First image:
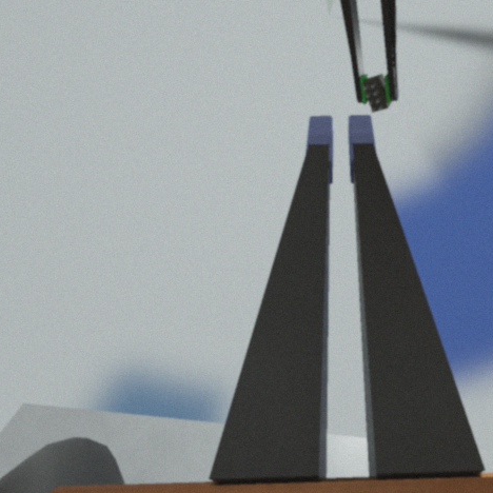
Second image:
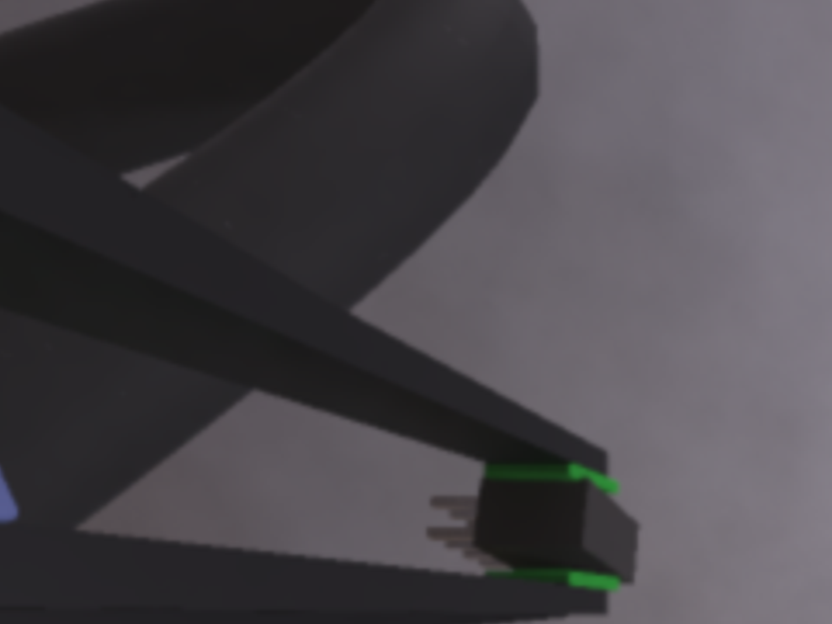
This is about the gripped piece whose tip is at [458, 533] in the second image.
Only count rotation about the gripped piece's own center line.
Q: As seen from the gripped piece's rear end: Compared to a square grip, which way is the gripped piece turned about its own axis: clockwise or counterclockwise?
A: clockwise

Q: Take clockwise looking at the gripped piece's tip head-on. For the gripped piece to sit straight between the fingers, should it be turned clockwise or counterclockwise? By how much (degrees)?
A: clockwise, 13 degrees
